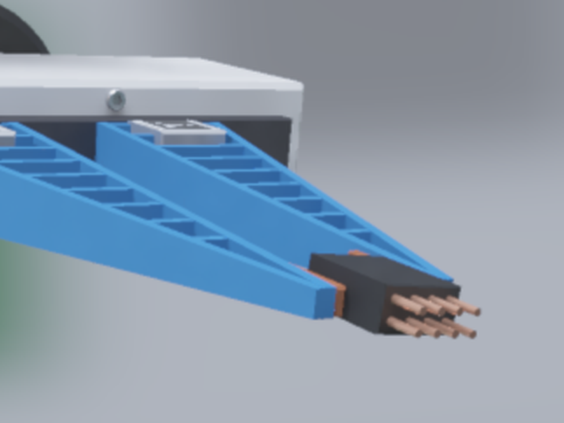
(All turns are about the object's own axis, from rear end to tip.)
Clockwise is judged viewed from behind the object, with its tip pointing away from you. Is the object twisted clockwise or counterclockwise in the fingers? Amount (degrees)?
Counterclockwise, 5°

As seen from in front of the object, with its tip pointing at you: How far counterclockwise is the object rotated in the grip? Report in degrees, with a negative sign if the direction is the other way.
-5
